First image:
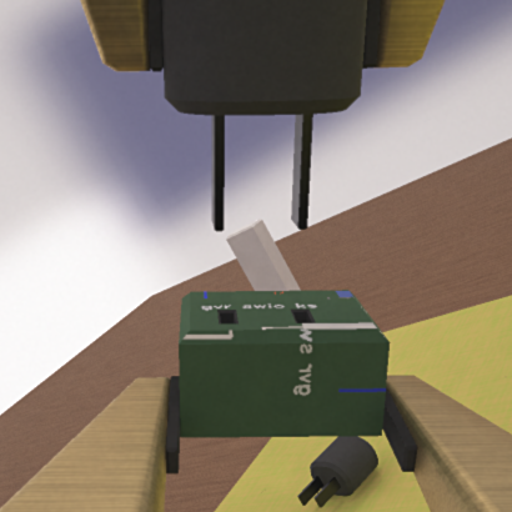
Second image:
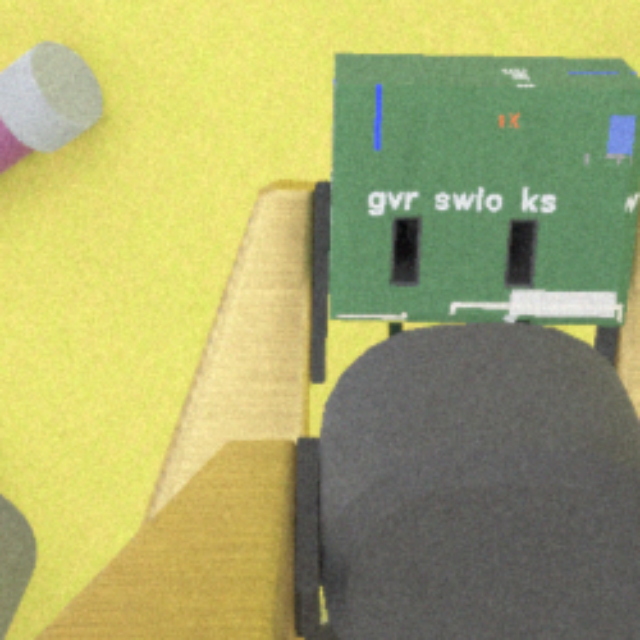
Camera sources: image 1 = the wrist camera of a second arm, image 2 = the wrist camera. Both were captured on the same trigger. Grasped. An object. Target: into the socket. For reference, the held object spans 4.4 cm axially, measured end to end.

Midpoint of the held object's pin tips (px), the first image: (258, 226)
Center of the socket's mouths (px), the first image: (265, 316)
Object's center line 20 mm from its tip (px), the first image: (261, 90)
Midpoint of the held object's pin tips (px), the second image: (457, 347)
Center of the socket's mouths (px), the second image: (463, 252)
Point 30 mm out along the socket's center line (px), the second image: (493, 358)
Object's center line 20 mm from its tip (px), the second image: (476, 441)
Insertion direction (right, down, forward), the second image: [0.02, -0.40, 0.92]
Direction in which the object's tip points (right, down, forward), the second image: [0.02, -0.44, 0.90]
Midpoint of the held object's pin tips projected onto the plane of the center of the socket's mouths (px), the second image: (444, 293)
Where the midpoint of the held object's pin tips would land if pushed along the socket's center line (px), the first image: (256, 325)
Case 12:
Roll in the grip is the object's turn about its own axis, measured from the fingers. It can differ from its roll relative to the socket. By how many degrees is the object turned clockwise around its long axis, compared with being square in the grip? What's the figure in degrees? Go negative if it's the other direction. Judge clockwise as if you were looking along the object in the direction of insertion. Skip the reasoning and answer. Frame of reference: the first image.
0.0
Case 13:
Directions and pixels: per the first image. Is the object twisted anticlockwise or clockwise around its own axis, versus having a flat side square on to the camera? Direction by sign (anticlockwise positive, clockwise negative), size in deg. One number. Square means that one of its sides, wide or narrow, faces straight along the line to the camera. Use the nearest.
7.2
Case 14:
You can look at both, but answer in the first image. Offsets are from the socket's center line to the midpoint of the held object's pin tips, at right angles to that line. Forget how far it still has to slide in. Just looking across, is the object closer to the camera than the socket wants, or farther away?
closer
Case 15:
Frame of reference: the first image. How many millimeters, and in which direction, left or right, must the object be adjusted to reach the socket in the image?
1.4 mm, right
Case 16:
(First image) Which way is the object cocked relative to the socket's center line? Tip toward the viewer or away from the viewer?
Away
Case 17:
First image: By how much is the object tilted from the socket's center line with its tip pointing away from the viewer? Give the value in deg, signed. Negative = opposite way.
2.4
